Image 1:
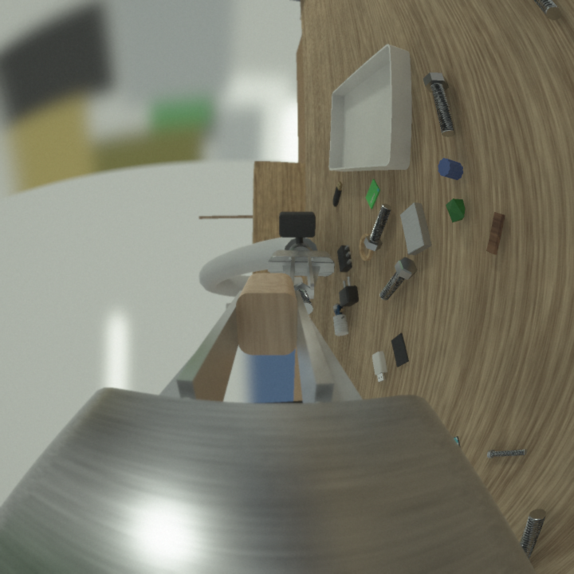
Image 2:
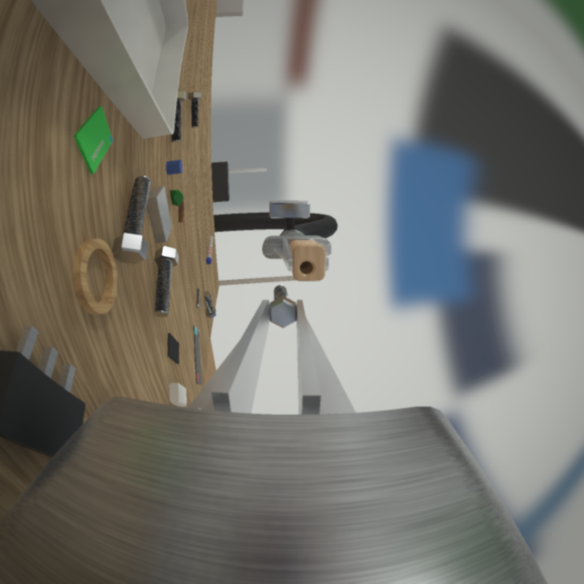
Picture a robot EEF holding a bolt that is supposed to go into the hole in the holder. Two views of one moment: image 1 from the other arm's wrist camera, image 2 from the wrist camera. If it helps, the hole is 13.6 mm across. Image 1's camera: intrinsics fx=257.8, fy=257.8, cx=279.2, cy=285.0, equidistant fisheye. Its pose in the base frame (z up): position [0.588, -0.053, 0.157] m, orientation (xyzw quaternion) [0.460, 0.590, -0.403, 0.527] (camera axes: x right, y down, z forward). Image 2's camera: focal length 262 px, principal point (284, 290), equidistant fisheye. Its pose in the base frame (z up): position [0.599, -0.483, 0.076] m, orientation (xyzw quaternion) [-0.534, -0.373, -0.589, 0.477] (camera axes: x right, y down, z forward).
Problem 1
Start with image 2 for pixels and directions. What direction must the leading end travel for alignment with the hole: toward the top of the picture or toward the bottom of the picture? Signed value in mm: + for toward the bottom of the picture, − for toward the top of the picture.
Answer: -14.9

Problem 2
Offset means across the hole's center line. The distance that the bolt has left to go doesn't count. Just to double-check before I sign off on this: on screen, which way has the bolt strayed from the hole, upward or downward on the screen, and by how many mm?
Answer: Downward, 14.9 mm

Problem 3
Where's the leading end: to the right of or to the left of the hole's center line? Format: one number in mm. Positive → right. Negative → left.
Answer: -27.4
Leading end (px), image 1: (306, 308)
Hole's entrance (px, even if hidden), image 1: (274, 303)
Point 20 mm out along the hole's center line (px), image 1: (274, 295)
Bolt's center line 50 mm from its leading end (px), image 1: (301, 293)
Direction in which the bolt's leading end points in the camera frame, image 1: [0.01, 0.25, -0.97]
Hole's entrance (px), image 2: (306, 268)
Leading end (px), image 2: (280, 290)
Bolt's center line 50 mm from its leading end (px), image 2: (282, 310)
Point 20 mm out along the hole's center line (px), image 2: (309, 272)
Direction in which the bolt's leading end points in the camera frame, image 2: [-0.06, -0.28, 0.96]
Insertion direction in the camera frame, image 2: [-0.05, -0.27, 0.96]
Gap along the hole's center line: 29.1 mm
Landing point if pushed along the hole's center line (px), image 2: (279, 282)
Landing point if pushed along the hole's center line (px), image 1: (310, 321)
